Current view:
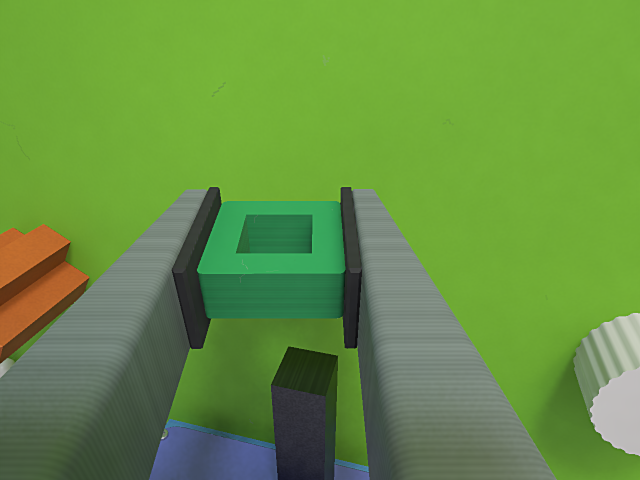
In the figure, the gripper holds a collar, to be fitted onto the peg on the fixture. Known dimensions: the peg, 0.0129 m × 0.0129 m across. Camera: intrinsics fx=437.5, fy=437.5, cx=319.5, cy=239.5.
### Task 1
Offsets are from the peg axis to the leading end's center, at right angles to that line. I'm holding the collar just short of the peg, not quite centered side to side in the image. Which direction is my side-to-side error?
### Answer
Leftward.

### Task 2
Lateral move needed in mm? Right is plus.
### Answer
5.0 mm

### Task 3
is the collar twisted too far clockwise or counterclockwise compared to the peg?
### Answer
counterclockwise

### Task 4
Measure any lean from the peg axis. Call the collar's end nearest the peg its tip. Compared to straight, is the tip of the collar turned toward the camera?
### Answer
No

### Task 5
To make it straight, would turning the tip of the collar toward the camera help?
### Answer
Yes

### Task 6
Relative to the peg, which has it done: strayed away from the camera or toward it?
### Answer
toward
